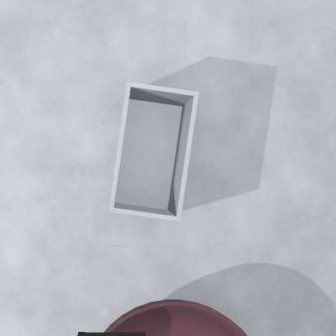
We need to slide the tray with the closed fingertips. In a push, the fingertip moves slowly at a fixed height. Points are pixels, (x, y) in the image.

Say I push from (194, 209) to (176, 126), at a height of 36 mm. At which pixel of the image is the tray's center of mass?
(149, 153)

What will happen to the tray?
It slides, and turns counterclockwise by about 10° (seen from above).
